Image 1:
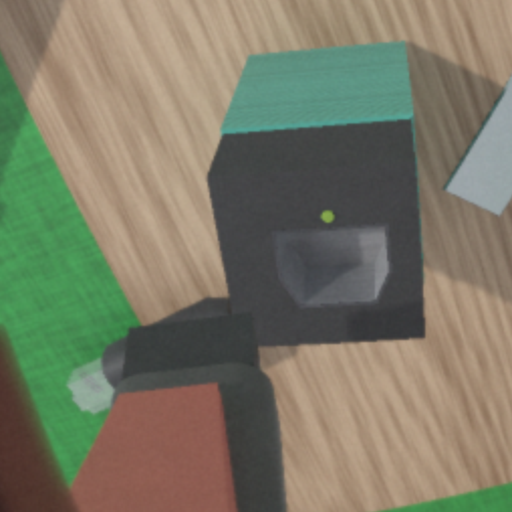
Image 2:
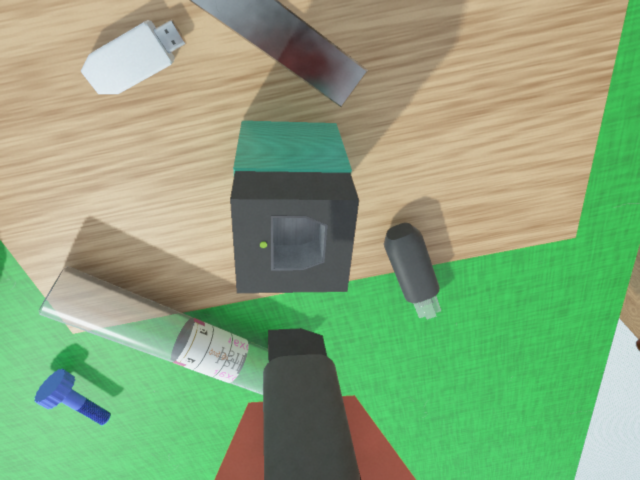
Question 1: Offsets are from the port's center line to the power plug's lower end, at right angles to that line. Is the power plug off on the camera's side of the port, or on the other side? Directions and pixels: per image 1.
the other side
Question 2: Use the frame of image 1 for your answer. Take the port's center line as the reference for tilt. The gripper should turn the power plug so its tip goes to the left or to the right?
So the tip goes to the right.
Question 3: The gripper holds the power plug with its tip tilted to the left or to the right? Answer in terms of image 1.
The tip is tilted to the left.
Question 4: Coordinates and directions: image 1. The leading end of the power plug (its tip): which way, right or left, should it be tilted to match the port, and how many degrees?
Right, 9°
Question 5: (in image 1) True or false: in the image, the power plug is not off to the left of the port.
False
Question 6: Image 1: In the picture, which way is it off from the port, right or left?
left
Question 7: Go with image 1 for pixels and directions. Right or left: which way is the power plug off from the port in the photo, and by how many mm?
Left, 18.5 mm
